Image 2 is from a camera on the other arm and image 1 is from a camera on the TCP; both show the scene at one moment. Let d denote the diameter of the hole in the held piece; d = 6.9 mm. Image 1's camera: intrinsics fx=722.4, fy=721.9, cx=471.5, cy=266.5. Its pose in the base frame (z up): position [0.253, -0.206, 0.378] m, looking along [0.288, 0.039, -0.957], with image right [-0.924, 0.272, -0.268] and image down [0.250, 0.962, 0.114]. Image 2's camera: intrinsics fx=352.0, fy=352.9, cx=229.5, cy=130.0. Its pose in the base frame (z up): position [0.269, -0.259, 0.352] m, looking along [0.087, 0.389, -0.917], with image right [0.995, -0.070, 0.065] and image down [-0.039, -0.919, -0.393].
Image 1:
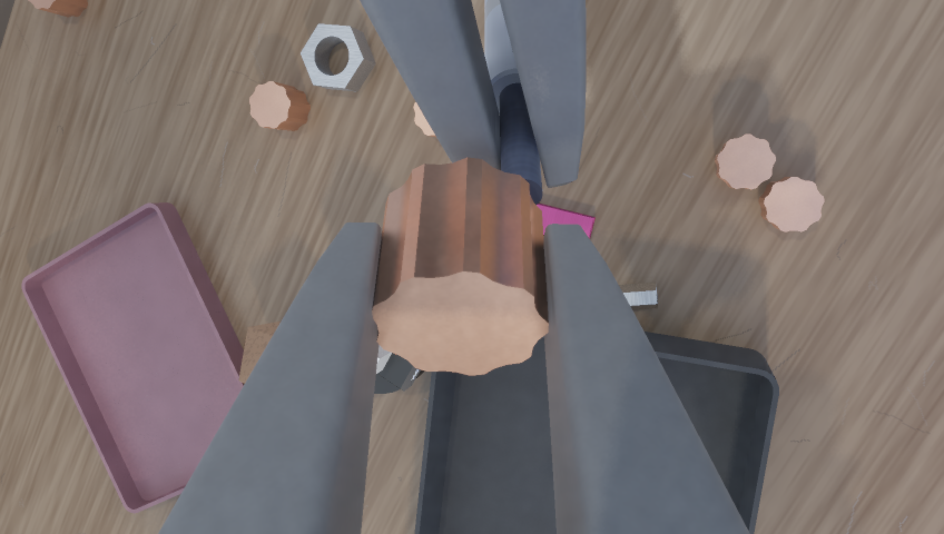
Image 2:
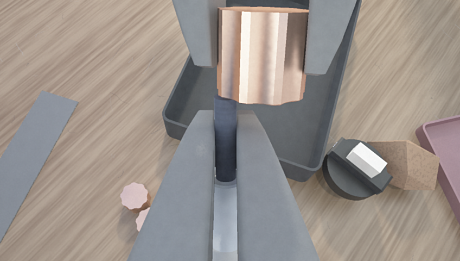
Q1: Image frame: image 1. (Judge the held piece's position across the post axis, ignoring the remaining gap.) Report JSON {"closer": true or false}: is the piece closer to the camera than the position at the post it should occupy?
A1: {"closer": false}

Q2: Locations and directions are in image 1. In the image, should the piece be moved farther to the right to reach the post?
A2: Yes

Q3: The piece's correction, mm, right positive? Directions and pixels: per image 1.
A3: 9.5 mm

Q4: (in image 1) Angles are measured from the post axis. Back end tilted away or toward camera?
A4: away

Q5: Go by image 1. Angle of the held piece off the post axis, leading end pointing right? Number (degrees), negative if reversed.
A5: 1
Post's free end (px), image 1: (522, 194)
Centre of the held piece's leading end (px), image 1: (463, 215)
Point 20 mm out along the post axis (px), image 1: (527, 289)
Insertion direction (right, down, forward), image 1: [0.01, -0.74, 0.68]
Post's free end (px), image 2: (225, 96)
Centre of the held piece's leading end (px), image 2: (260, 92)
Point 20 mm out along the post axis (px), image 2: (225, 24)
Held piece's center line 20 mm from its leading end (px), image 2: (264, 19)
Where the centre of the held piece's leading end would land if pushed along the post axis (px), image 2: (260, 95)
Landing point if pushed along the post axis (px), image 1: (463, 210)

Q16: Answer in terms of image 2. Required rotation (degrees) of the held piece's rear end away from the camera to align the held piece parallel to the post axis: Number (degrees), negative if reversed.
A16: -2

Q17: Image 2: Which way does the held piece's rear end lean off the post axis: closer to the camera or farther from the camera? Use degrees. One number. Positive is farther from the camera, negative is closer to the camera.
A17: 2
